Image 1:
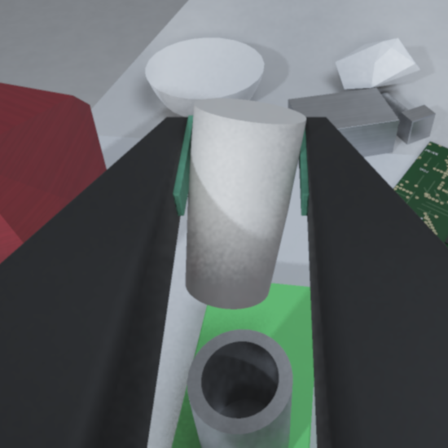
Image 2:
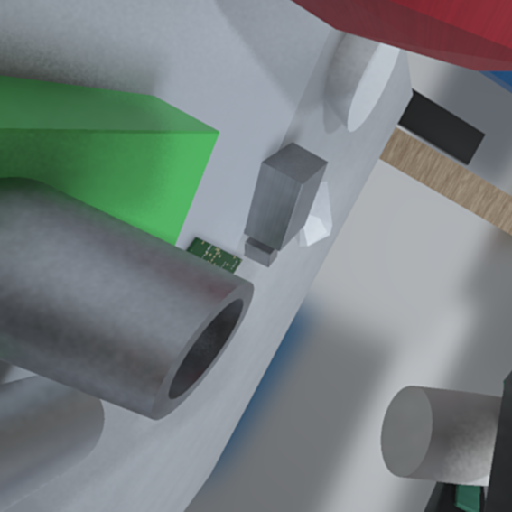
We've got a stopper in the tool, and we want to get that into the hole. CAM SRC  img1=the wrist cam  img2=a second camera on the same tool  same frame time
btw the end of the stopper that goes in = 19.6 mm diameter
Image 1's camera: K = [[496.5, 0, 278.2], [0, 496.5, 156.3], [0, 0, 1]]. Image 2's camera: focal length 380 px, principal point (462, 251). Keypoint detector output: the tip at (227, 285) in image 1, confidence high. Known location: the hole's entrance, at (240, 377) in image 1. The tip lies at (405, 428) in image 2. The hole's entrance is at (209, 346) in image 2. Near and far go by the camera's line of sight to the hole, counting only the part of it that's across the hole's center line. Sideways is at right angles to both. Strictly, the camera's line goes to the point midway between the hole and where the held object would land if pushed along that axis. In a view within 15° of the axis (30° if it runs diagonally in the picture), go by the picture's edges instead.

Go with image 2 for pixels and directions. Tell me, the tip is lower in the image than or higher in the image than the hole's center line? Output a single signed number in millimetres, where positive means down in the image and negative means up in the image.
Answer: -1
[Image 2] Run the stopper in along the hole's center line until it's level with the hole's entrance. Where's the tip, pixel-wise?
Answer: (210, 343)
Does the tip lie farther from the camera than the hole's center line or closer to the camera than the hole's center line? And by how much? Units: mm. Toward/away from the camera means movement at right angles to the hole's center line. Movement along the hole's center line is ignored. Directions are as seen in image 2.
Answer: closer, 1 mm
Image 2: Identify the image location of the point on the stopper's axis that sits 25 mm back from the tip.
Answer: (486, 438)
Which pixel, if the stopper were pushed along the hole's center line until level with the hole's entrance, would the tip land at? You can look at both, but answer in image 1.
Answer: (237, 377)
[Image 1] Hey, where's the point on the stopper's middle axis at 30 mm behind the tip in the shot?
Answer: (246, 144)
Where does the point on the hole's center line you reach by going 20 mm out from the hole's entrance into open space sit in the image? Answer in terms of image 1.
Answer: (236, 337)
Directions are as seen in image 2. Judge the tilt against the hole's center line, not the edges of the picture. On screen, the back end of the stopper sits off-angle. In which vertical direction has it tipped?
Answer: Up
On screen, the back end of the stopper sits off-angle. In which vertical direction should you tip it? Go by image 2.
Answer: Down
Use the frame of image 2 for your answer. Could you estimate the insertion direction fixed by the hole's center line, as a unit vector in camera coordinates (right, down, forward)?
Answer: [-0.86, -0.48, -0.18]
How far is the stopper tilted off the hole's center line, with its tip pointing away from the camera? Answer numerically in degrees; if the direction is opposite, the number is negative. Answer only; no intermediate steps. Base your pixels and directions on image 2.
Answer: -23
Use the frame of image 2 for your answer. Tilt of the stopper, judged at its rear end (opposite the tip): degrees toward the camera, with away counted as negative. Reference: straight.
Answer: -23°
